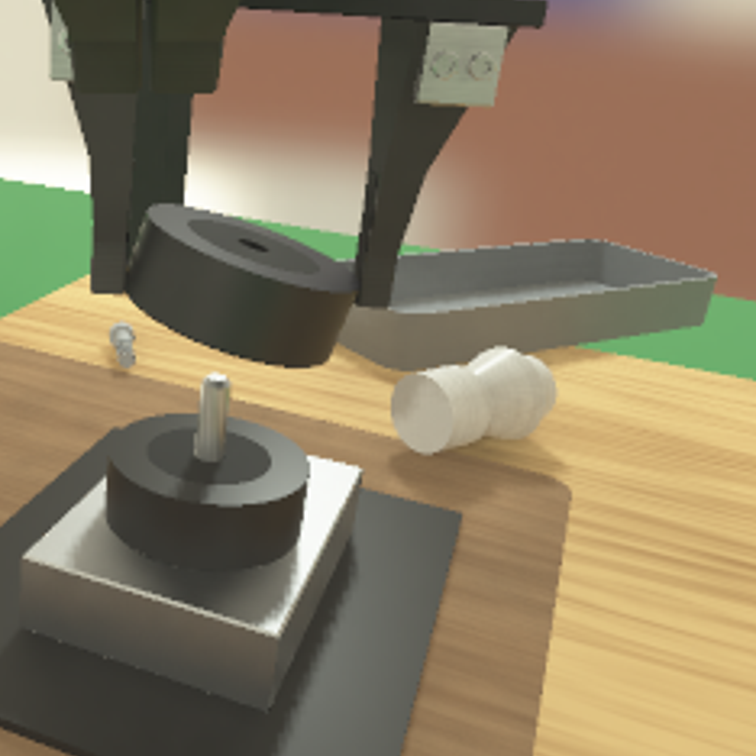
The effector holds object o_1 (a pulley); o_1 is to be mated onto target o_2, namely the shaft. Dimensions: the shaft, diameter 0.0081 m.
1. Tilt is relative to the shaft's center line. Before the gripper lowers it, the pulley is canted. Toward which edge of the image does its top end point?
Right
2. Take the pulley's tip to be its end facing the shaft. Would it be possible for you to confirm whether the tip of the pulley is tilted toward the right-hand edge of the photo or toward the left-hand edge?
It is tilted toward the left-hand edge.
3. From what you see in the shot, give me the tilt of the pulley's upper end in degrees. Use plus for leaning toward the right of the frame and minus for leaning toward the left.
14°
